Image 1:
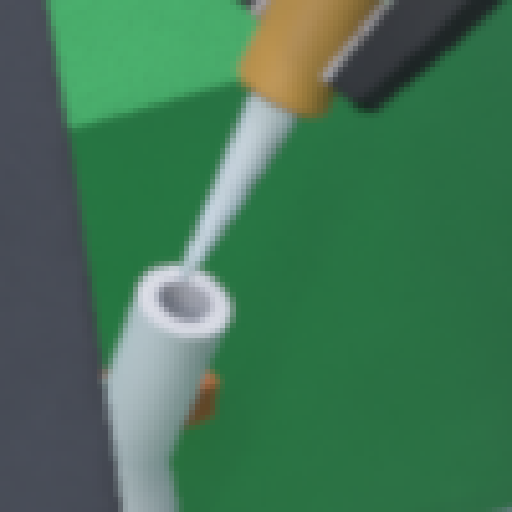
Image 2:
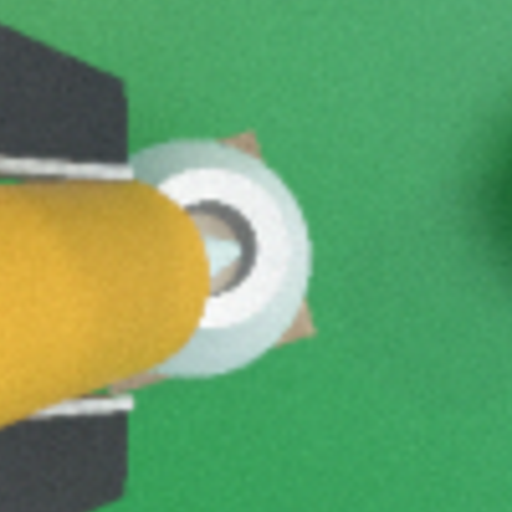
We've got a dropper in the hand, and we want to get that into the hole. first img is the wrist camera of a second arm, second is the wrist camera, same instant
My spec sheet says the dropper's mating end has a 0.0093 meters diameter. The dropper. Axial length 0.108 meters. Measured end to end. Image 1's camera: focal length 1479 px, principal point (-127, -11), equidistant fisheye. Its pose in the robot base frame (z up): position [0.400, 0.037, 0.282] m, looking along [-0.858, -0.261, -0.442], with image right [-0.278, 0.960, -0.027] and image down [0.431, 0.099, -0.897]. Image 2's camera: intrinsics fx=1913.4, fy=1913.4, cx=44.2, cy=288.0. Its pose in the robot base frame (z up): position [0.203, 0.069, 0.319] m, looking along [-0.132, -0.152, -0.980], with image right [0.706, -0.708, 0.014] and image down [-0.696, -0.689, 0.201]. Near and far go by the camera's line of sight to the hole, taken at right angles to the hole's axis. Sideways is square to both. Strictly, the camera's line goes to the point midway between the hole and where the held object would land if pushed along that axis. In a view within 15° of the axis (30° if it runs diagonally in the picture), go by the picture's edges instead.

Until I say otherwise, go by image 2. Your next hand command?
Swing the dropper's rear end 17.5° to the right and 4.2° toward the top of the picture, pivoting on its leading end. Shift the dropper 2.0 mm to the left. Then guide it straight in.
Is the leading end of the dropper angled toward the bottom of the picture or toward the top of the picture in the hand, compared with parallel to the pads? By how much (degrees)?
4.2° up
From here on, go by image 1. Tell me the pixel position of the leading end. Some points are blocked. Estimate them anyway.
(183, 277)
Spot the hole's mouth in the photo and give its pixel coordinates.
(184, 301)
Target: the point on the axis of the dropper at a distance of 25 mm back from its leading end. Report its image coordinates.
(247, 157)
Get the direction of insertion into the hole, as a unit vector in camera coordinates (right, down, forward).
[-0.12, 0.82, 0.56]
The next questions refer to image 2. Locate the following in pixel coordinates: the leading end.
(231, 251)
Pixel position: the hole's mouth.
(209, 248)
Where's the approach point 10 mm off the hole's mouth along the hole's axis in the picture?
(212, 246)
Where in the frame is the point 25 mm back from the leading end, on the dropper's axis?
(161, 266)
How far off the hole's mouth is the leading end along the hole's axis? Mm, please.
6.5 mm
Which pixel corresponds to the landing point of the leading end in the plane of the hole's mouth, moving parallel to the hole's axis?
(228, 252)
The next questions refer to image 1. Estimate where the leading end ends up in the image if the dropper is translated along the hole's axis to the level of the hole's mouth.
(174, 302)
